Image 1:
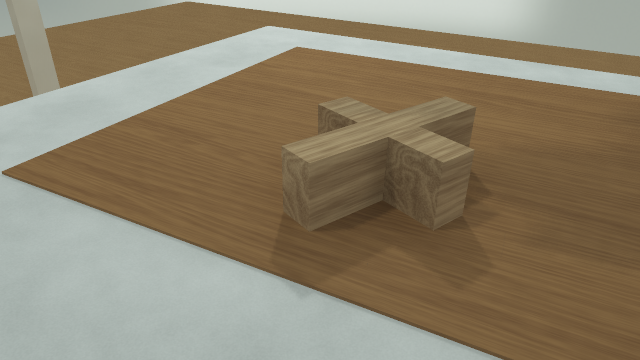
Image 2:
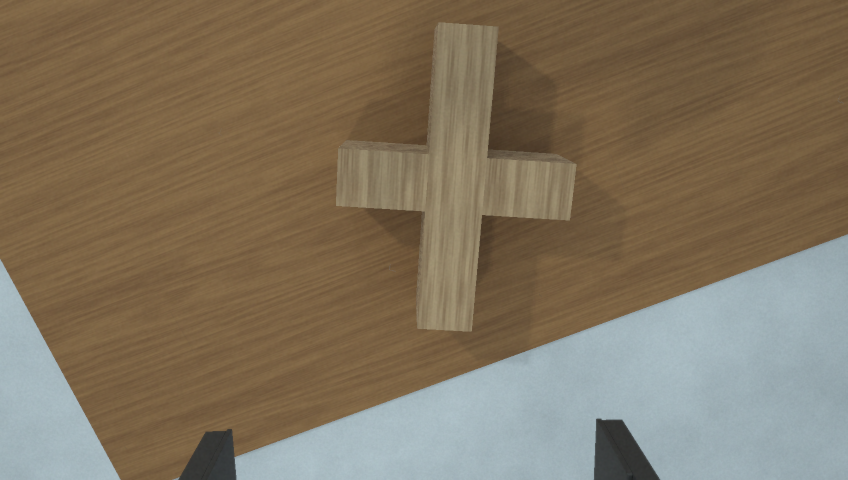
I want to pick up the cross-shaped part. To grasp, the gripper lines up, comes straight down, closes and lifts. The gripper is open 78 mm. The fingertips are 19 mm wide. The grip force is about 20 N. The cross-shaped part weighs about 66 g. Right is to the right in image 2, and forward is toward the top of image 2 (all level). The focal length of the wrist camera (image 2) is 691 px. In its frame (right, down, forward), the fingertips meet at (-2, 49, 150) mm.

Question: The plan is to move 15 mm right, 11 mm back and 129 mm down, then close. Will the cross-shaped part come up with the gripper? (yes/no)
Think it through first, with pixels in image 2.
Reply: Open fingertips: (351, 316) and (544, 311)
Their height above the table: 5 mm
Way in: clear.
The fingers overlap it by 28 mm from their tips.
Width at the pads: 19 mm
Once gripped, the pads press on it head-on.
Weight: about 66 g
Center of mass: (452, 178), 52 mm horizontally from the middle of where it's gripped
The pads can hold that.
Answer: yes
